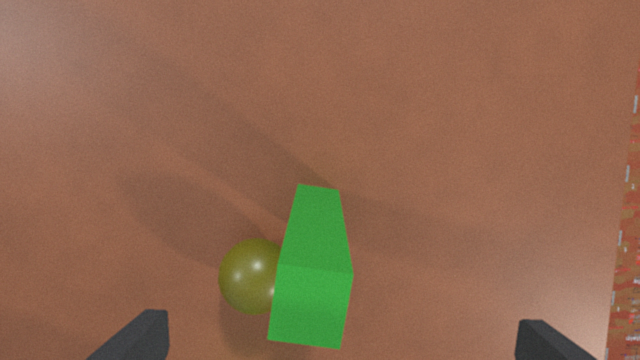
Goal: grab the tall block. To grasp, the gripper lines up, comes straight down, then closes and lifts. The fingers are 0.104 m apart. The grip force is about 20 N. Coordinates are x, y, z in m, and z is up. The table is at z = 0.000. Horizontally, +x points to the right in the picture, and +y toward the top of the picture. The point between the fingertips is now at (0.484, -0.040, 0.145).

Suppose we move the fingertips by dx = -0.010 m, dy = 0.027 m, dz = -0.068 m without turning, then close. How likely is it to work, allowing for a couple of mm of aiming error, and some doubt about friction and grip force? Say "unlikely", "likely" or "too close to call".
unlikely

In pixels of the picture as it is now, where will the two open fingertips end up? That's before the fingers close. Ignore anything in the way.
(198, 186) and (429, 193)

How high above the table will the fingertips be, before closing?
0.077 m

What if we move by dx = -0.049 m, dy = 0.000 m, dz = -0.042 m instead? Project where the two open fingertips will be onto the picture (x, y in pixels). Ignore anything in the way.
(87, 268) and (345, 274)

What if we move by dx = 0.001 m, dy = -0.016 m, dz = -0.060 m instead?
(224, 284) and (452, 291)
